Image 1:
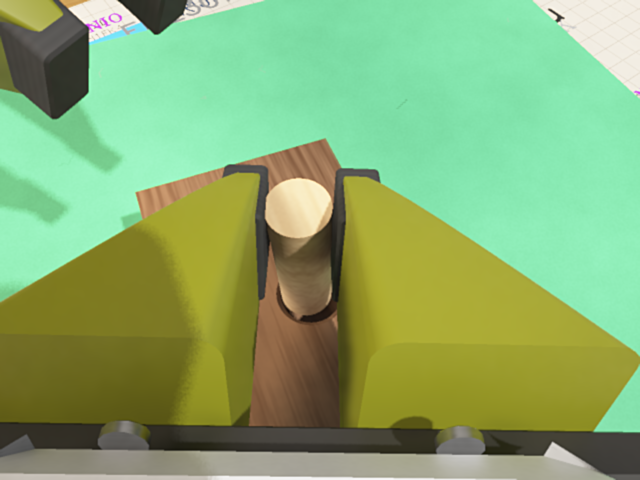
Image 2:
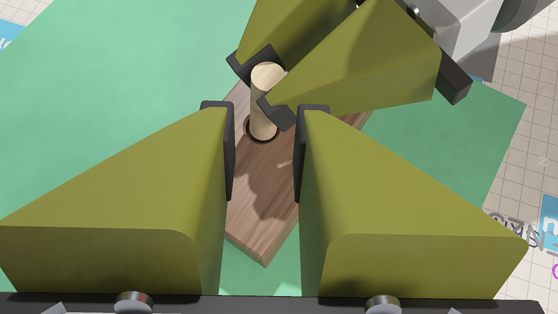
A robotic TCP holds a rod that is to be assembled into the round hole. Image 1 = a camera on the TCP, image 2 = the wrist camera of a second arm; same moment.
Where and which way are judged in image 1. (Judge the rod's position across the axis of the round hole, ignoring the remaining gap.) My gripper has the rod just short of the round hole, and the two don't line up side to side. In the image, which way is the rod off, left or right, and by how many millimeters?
Left, 1 mm
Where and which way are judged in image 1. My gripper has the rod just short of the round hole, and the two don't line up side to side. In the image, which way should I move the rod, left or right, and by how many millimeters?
Right, 1 mm
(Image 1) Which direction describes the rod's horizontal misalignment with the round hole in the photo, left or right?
Left
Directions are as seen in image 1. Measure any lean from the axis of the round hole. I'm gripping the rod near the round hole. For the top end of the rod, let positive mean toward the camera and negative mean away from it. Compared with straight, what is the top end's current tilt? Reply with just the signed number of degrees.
5
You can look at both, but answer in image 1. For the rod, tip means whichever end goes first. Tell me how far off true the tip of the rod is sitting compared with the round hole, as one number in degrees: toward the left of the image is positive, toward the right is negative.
-2°
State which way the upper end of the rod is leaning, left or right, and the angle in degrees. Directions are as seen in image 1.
Left, 2 degrees
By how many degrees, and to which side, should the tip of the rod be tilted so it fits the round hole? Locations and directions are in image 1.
2° to the left
